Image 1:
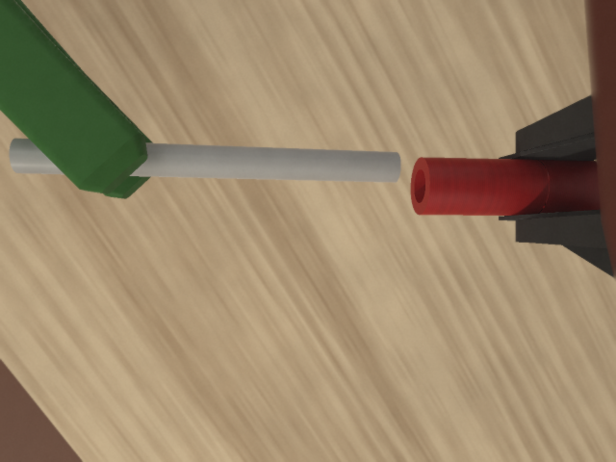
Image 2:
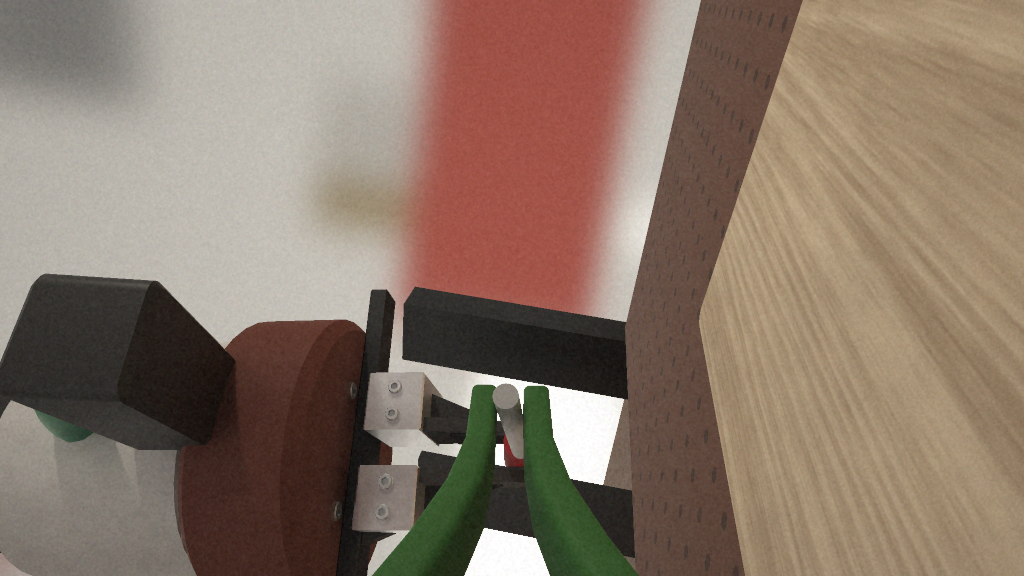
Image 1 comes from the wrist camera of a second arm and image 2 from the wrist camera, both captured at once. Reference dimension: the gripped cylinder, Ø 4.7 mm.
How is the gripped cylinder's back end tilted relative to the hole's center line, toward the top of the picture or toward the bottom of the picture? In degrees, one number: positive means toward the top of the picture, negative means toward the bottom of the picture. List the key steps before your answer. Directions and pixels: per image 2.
Tip at (520, 449)
50 mm back along its center line: (507, 400)
If it were straight, that would be at (526, 400)
The difference has a component of 0.2 px toward the top of the picture
At about 5.43 px/mm, that's 0.2 / 5.43 = 0.0 mm
Its back end leans asin(0.0 / 50) = 0° that way
Final answer: 0
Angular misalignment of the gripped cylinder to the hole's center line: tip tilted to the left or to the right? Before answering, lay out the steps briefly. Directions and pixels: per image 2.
Tip at (520, 449)
50 mm back along its center line: (507, 400)
If it were straight, that would be at (526, 400)
The difference has a component of 19.0 px to the left
At about 5.51 px/mm, that's 19.0 / 5.51 = 3.4 mm
Its back end leans asin(3.4 / 50) = 4° that way, so its tip points to the right
Final answer: right
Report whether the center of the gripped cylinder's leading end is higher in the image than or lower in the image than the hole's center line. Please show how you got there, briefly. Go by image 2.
Tip at (520, 449), hole at (520, 441)
Gap along the axis ≈ 3.8 mm
Pushed straight in, it lands at (520, 452)
Its miss has a component of 10.9 px toward the bottom of the picture
Scale that way ≈ 3.84 px/mm
Offset = 10.9 / 3.84 = 2.8 mm
Final answer: lower
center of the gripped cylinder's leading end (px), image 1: (395, 167)
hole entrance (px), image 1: (419, 186)
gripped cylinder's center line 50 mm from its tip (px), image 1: (43, 156)
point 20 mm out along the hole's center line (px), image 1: (290, 184)
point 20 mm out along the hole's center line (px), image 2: (521, 425)
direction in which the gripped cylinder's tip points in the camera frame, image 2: [0.06, 0.42, 0.90]
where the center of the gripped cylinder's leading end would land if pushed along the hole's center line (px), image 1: (419, 167)
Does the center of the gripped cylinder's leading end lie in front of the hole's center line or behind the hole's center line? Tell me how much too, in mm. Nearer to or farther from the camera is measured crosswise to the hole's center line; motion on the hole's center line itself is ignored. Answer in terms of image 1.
behind, 0.4 mm
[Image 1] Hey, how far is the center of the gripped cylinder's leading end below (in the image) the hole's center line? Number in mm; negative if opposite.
-2.8
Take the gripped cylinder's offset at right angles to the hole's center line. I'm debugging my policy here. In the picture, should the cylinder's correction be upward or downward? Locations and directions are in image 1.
Downward
